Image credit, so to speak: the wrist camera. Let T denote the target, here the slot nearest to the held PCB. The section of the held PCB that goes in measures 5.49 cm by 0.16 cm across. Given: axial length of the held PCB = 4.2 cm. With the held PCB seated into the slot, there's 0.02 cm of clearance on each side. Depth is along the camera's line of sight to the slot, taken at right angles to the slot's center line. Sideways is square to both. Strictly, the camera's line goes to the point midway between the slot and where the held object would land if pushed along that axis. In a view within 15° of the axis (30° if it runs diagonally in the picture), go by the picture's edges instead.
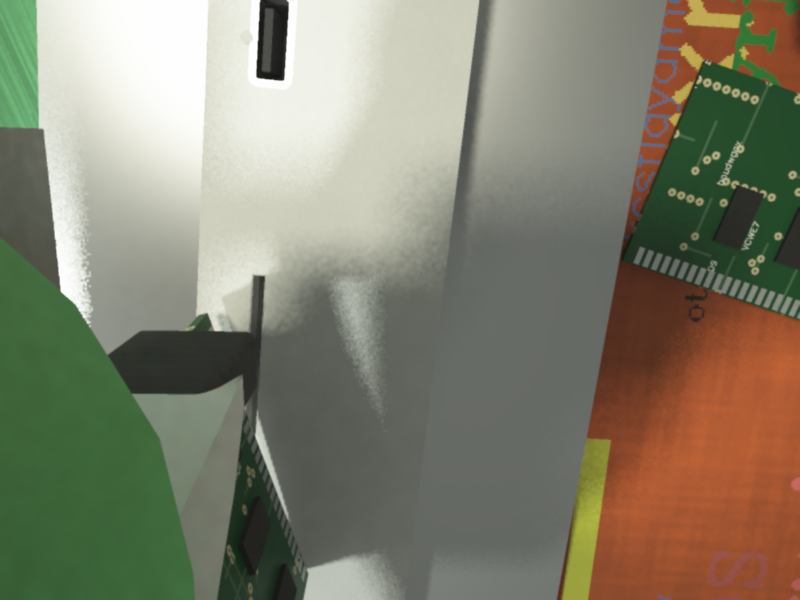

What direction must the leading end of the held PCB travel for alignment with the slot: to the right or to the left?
Left
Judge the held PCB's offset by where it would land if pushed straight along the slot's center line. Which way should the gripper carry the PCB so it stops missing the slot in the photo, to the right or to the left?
It should carry it to the left.
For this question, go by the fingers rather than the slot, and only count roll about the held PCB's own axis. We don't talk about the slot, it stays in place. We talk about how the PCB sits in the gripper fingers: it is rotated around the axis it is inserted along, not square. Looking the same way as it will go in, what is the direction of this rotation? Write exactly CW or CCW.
CCW
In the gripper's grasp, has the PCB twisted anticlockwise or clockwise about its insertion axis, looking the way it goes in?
Anticlockwise
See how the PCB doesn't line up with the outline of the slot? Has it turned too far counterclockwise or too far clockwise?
counterclockwise
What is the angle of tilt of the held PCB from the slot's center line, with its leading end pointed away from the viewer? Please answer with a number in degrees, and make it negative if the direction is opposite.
-5
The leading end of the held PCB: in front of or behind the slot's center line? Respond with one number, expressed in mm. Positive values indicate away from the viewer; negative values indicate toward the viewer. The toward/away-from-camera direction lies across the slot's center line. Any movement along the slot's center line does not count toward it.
2.8
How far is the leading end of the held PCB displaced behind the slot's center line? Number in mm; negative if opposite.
2.8
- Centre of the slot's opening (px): (250, 423)
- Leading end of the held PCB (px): (257, 452)
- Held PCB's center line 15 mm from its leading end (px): (237, 503)
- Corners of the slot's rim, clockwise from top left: (252, 277), (264, 278), (248, 555), (237, 554)
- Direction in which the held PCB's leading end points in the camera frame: [0.01, -0.32, 0.95]
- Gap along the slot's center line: 3.6 mm
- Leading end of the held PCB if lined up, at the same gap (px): (246, 431)
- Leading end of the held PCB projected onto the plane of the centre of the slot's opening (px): (261, 444)
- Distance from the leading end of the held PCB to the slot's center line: 4.4 mm
